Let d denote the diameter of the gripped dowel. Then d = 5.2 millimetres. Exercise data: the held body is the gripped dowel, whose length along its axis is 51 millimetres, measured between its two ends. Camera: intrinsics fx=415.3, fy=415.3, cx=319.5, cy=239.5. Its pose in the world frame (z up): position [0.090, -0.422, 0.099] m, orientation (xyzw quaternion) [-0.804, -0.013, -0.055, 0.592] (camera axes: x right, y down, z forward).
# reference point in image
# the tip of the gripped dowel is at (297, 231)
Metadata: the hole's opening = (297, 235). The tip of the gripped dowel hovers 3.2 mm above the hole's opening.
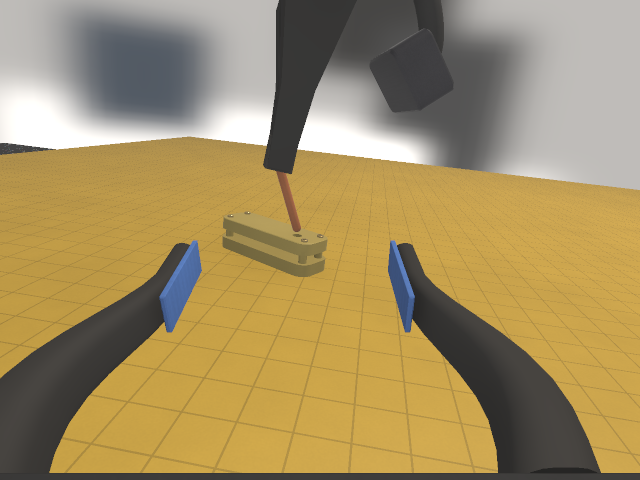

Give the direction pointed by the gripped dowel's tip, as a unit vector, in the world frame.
[0.34, 0.05, -0.94]
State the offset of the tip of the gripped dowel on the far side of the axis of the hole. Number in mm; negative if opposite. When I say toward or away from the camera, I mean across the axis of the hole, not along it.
-3
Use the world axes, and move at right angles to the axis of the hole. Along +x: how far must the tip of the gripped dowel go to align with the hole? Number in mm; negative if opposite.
0
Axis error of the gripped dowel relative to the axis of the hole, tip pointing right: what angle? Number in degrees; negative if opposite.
20
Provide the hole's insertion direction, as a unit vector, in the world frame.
[0.00, 0.00, -1.00]
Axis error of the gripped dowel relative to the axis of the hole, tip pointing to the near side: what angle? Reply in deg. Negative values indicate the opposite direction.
-3
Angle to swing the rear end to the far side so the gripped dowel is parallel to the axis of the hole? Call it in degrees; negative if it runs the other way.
3
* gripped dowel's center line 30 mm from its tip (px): (284, 184)
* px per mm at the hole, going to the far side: 0.5
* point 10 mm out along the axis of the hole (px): (298, 219)
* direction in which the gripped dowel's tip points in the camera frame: [0.24, 0.91, 0.35]
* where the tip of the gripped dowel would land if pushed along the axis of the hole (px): (297, 236)
